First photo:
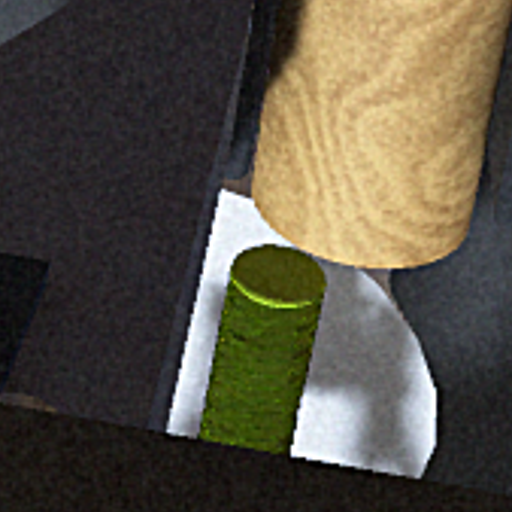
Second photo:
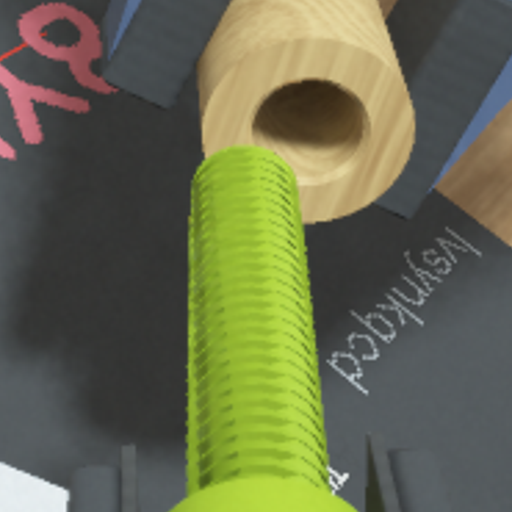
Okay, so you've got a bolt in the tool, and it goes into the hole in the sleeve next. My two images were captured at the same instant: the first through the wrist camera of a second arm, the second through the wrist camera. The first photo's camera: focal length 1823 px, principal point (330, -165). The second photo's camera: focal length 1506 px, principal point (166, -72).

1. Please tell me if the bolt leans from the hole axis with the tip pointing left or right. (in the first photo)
right
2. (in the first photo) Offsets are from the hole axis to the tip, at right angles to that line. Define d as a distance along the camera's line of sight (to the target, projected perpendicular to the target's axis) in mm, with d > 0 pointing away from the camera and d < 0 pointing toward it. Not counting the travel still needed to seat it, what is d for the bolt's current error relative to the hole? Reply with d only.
2.4
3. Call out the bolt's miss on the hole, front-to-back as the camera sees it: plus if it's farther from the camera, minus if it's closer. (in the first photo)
+2.4 mm
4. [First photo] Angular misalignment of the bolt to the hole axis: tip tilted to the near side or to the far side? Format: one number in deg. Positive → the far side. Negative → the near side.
-1
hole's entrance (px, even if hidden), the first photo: (360, 202)
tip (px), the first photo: (279, 272)
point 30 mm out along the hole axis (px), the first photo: (315, 455)
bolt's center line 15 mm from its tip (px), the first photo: (254, 393)
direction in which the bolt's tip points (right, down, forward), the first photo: [0.18, -0.91, -0.38]
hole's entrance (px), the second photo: (308, 132)
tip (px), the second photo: (244, 188)
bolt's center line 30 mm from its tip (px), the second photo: (255, 412)
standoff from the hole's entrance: 11.0 mm
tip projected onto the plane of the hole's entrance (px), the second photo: (237, 127)
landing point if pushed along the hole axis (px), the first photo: (294, 176)
